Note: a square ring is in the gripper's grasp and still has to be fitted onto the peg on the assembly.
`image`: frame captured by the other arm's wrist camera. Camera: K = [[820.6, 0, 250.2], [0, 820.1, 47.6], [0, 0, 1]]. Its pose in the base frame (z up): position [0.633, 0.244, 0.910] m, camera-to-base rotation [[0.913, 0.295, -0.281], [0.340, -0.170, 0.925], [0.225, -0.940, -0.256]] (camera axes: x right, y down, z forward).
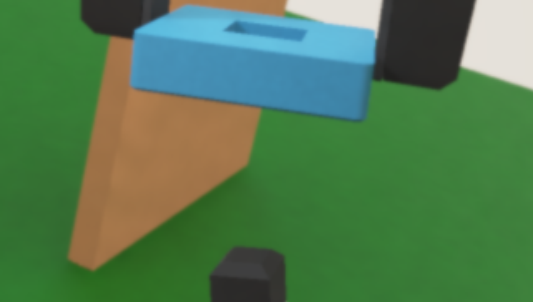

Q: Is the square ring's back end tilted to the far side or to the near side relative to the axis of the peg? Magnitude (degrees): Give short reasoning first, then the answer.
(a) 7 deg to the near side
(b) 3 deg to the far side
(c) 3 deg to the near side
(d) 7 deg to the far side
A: If it were straight, the square ring would be seen about 80° from end-on
It's seen about 77° from end-on
Its back end leans 80 - 77 = 3° to the near side, so its leading end points to the far side
Answer: c
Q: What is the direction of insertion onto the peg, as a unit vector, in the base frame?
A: [0.29, -0.03, -0.96]
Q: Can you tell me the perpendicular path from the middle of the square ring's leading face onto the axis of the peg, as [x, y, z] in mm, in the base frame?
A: [-2.6, 1.0, -0.8]
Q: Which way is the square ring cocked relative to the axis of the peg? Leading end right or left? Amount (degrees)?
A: Left, 9 deg
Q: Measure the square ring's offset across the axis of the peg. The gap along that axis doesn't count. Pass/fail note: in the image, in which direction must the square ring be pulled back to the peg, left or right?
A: Left
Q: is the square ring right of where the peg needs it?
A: yes
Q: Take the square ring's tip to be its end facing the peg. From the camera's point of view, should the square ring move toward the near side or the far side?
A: Toward the far side.
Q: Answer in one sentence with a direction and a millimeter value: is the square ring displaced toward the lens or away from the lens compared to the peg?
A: It is displaced 1.9 mm toward the lens.
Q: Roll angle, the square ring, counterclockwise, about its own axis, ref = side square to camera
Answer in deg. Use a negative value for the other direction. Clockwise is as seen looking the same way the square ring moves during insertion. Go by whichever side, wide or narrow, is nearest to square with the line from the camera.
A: -7
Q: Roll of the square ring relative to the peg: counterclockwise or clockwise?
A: Counterclockwise
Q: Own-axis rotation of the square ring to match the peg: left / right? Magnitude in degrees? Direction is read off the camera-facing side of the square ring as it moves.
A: Left, 8 deg
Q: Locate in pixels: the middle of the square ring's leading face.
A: (261, 81)
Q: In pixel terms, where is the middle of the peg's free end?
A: (247, 254)
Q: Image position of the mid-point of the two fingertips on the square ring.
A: (262, 57)
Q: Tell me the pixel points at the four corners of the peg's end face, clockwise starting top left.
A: (234, 246), (271, 248), (261, 264), (222, 261)
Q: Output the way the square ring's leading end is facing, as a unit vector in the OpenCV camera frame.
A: [-0.11, 0.98, 0.18]
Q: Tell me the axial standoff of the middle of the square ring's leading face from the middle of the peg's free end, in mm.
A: 19.8 mm
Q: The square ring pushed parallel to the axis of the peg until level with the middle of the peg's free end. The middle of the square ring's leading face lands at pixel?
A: (268, 260)
